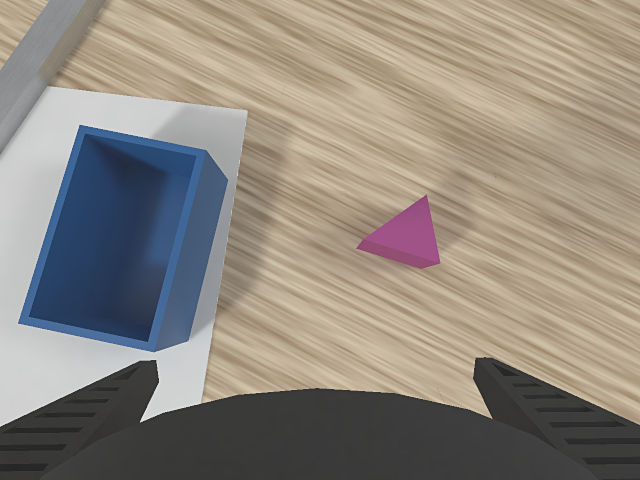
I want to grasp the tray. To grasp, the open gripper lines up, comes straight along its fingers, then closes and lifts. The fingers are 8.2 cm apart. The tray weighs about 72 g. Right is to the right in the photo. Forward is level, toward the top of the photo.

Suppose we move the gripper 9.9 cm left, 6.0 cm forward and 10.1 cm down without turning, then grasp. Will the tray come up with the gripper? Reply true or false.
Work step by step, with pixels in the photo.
Open fingertips: (49, 219) and (206, 218)
Their height above the table: 3.5 cm
Way in: clear.
The fingers overlap it by 1.9 cm from their tips.
Width at the pads: 7.0 cm
Once gripped, the pads press on it about 10° from head-on.
Weight: about 72 g
Center of mass: (142, 242)
The pads can hold that.
Answer: true
